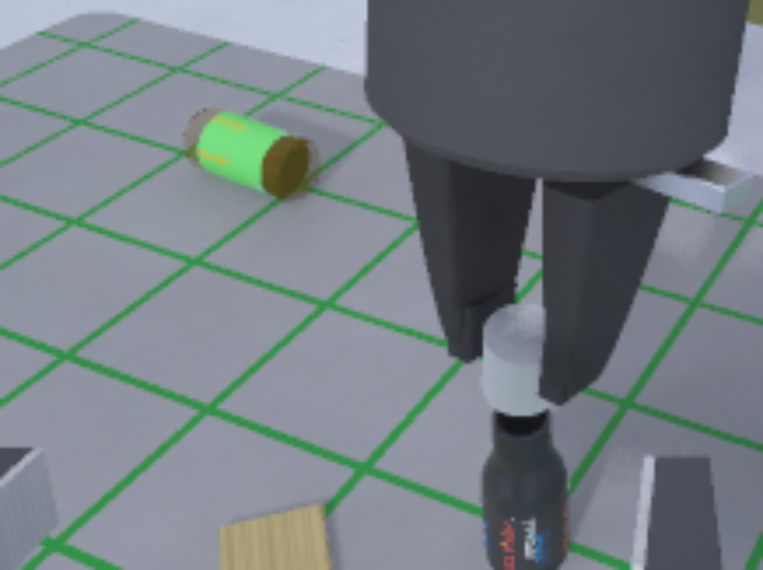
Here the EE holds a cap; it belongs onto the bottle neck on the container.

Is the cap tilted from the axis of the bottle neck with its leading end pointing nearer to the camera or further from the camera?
further
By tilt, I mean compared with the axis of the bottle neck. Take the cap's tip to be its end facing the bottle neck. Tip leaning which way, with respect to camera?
Away from the camera.
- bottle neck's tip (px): (521, 417)
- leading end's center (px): (521, 385)
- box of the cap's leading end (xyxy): [482, 355, 560, 416]
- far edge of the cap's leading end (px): (520, 355)
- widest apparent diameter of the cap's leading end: 78 px
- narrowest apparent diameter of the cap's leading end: 61 px
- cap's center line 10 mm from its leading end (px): (522, 359)
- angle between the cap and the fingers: 18°
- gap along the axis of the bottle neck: 10 mm
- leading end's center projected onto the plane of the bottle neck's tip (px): (522, 415)
